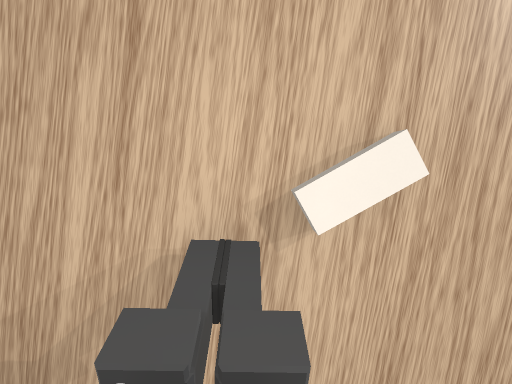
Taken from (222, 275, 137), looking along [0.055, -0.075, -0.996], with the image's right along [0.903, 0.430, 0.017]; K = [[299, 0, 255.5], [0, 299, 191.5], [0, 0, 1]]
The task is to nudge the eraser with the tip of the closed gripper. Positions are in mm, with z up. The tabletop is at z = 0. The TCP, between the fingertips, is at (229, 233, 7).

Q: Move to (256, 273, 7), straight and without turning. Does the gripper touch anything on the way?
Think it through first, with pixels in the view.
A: Path of the gripper's tip: (225, 256) to (319, 202)
Height above the table: 7 mm to 7 mm
After 23 mm, a finger hits the eraser at (306, 213).
Answer: Yes
